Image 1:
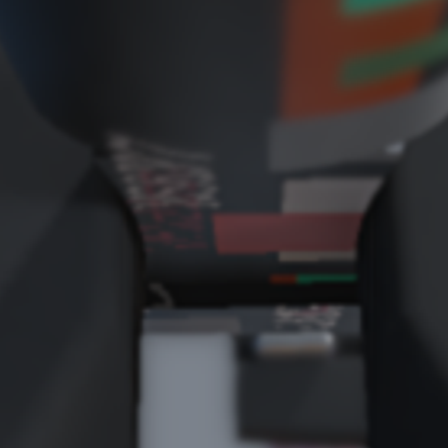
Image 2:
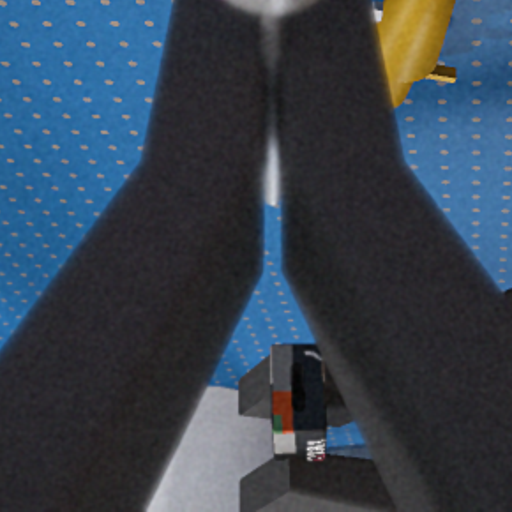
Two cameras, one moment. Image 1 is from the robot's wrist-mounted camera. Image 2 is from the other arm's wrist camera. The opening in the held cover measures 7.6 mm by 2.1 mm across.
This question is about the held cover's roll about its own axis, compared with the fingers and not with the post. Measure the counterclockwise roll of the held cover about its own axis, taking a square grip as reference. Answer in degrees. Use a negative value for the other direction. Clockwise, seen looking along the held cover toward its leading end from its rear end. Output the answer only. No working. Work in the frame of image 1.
0

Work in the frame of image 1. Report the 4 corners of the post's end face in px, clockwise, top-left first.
(254, 335), (330, 331), (331, 348), (255, 352)

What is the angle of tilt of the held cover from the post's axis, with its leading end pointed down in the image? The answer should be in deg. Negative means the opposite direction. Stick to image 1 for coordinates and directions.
-1

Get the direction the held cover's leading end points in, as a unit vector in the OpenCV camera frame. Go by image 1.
[0.00, 0.17, 0.99]

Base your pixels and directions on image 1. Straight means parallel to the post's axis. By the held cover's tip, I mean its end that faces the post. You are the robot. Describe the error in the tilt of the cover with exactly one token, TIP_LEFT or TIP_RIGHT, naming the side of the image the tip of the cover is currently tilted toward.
TIP_LEFT

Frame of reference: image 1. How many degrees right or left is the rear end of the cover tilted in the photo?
2° right.

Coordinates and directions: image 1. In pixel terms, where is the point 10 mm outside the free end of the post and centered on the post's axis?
(290, 328)

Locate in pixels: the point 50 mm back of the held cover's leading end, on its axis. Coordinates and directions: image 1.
(246, 62)

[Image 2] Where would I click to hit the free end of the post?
(272, 173)

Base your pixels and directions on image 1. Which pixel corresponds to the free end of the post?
(292, 342)

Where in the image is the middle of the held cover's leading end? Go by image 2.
(297, 386)

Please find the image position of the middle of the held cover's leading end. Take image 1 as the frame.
(250, 265)

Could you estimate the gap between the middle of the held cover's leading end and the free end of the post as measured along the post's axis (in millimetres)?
69.9 mm

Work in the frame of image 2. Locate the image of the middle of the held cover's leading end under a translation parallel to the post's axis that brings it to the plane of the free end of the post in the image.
(311, 165)

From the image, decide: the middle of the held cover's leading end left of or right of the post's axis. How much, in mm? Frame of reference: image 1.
Left, 0.7 mm

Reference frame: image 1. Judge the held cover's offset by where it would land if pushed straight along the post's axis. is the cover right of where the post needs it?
no

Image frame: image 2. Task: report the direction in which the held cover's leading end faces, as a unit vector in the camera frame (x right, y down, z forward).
[-0.02, -0.57, -0.82]

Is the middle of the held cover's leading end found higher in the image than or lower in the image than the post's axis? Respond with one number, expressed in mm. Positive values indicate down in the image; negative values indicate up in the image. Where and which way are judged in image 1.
+3.8

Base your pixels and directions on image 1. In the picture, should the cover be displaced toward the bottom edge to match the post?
No

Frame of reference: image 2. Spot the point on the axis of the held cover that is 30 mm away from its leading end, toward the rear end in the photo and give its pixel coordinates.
(298, 447)

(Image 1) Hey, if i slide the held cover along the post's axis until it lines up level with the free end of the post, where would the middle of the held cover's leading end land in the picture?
(285, 383)
